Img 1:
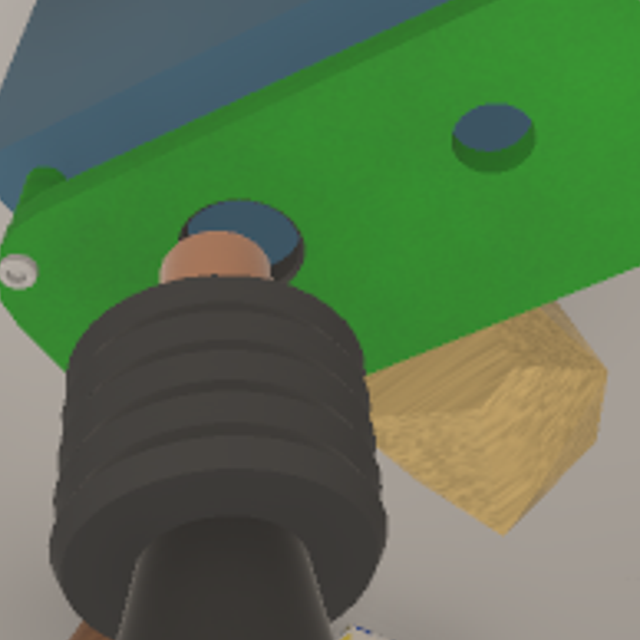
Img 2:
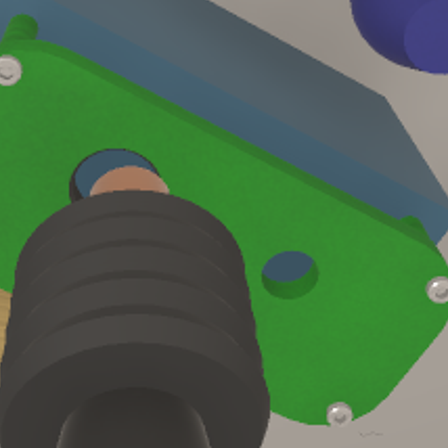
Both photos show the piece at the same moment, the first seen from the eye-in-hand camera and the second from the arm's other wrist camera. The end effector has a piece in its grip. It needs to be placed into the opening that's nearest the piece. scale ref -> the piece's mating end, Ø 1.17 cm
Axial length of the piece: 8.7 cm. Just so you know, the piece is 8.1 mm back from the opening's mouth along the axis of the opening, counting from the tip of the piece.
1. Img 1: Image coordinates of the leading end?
(215, 270)
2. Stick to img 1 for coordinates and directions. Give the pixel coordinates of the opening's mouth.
(241, 249)
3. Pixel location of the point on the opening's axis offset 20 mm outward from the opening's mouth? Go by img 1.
(227, 374)
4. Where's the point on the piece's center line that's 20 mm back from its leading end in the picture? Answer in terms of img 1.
(219, 410)
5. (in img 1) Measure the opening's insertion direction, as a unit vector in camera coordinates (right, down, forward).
[-0.05, -0.59, 0.80]
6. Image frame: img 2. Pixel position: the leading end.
(129, 198)
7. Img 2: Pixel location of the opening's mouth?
(115, 189)
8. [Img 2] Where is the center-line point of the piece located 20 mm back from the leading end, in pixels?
(131, 303)
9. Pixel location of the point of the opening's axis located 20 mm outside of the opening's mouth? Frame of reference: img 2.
(110, 273)
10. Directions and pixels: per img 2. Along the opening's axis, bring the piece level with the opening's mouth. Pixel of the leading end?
(130, 168)
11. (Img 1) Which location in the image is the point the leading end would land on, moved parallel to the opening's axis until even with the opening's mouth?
(222, 223)
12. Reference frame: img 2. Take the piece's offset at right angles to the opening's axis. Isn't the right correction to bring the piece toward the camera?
No
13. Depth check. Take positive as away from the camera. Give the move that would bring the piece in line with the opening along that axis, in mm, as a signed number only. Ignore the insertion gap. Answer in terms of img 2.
+4
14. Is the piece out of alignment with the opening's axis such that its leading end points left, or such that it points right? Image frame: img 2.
left
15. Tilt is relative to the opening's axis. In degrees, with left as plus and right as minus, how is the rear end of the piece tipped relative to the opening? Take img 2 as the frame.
-2°
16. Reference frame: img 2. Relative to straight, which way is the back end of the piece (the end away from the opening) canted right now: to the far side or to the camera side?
Far side
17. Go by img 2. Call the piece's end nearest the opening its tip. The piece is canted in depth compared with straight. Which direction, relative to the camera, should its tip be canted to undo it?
Away from the camera
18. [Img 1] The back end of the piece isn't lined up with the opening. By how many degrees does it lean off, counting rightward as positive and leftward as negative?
+6°
